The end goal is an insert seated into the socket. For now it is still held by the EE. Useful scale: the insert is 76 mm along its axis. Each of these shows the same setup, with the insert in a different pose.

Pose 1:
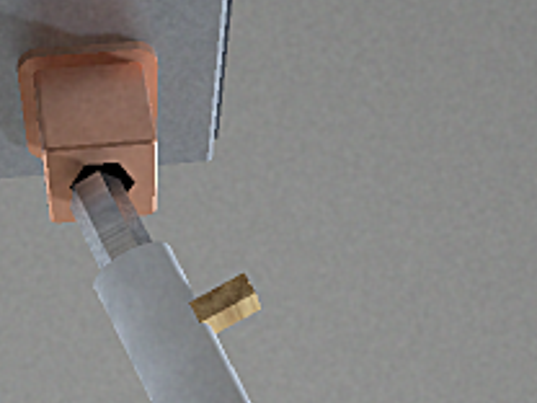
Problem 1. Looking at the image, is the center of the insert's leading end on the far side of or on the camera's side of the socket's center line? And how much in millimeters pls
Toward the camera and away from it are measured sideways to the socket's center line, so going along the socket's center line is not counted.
0 mm

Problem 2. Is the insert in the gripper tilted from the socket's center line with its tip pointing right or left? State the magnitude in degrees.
left, 15.3°

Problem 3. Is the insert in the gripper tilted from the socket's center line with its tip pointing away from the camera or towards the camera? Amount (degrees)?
towards, 2.8°
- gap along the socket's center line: 1 mm

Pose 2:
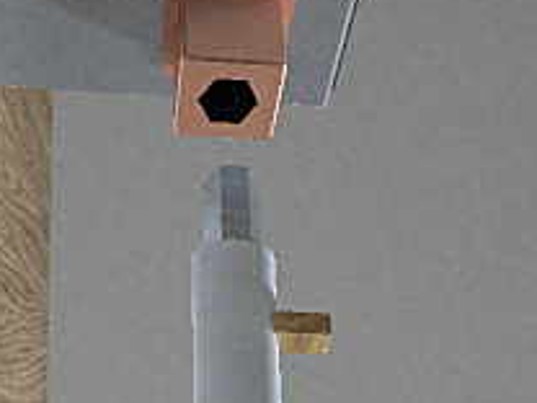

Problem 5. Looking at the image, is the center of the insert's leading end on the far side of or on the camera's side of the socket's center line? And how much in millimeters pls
0 mm

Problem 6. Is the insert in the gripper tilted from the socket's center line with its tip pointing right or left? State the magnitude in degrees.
0.0°

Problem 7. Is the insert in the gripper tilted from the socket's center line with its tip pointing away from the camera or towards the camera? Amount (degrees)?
0.0°
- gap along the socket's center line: 16 mm

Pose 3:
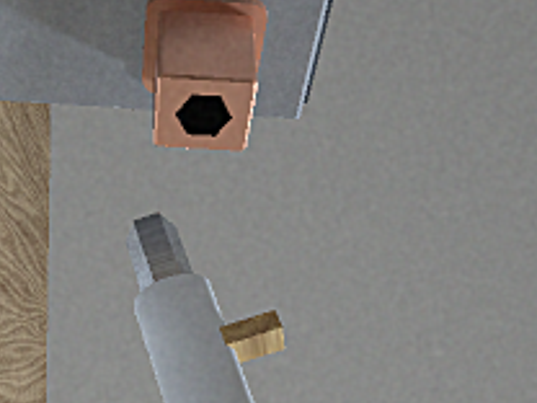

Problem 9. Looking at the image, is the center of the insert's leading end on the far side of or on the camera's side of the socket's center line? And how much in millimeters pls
0 mm

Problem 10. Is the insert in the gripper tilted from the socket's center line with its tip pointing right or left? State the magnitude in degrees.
left, 14.1°

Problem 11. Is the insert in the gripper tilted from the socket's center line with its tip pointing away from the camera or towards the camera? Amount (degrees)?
away, 7.7°
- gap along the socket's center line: 24 mm

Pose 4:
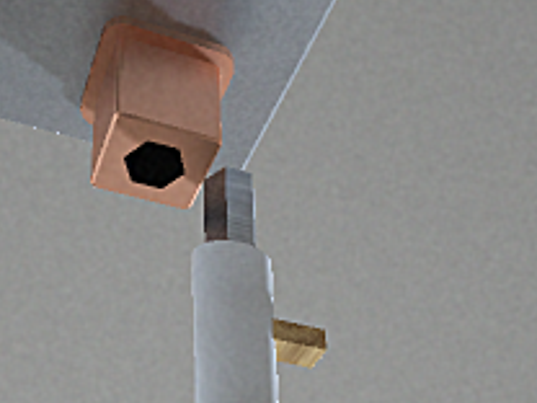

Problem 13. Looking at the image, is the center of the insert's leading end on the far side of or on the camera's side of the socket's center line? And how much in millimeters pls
far side, 3 mm

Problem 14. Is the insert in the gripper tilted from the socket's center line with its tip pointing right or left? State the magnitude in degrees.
left, 0.2°

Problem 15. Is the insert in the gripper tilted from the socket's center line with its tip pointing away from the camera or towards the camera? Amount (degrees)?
away, 0.5°
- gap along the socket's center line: 1 mm

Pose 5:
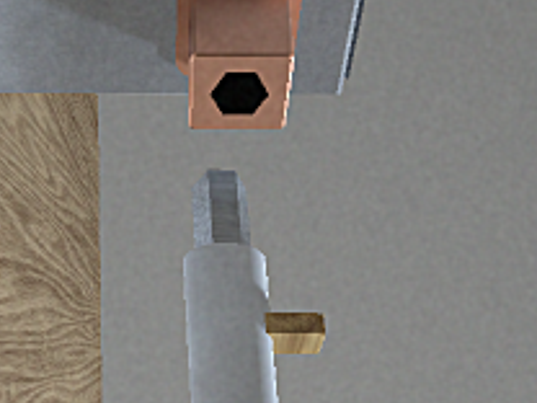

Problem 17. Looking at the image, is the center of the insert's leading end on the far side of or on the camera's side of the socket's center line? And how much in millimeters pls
camera's side, 2 mm

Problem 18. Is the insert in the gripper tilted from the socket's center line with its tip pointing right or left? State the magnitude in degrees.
left, 2.0°

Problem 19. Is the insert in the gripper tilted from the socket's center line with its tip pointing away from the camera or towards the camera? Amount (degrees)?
away, 0.5°
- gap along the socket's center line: 21 mm

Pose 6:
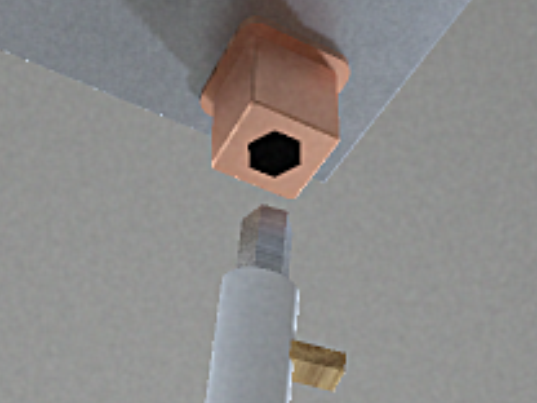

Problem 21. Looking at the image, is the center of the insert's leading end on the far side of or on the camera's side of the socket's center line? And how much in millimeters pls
far side, 2 mm

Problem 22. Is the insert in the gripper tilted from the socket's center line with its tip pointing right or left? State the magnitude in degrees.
right, 4.7°

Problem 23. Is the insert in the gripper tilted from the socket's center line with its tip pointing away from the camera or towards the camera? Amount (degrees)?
away, 5.9°
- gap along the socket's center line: 12 mm
